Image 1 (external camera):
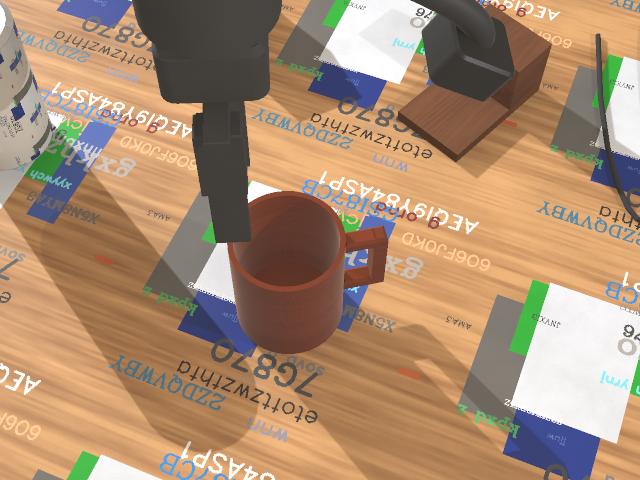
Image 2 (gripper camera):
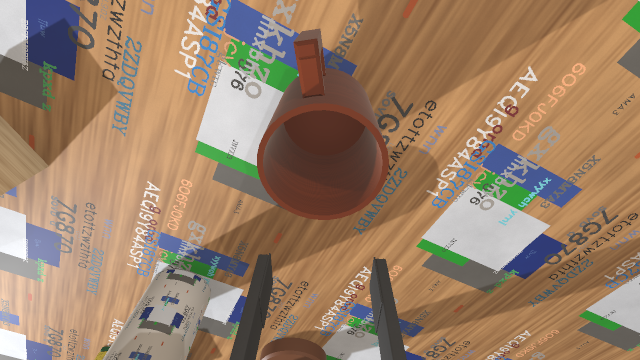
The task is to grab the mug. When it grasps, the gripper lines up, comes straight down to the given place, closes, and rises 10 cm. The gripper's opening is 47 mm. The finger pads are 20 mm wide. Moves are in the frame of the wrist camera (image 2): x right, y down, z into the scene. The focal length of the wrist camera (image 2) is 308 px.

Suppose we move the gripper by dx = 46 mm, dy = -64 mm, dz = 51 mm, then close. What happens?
It's held firmly, and lifts cleanly.

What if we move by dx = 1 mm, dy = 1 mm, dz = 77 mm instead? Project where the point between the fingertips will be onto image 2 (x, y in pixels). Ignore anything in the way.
[322, 240]

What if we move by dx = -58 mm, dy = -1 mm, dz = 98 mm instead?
[248, 233]
